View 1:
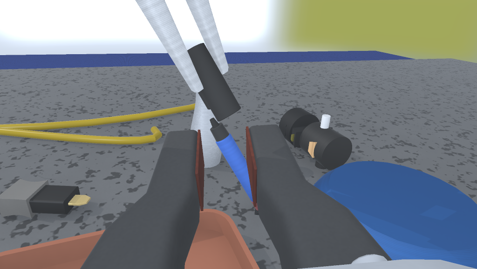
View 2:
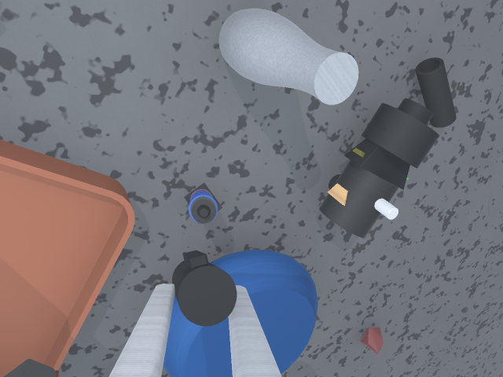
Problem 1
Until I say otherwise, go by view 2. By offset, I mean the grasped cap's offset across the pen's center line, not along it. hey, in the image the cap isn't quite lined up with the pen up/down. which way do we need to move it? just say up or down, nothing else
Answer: up

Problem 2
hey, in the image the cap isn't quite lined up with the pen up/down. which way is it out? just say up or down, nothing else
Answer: down

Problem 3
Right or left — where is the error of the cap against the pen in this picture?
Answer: Left

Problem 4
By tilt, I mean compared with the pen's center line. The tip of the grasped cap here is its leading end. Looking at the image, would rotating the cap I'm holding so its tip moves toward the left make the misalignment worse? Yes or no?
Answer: Yes

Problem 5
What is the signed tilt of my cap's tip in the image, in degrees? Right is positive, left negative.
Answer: -5°

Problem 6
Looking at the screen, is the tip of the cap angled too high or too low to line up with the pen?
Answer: Too low
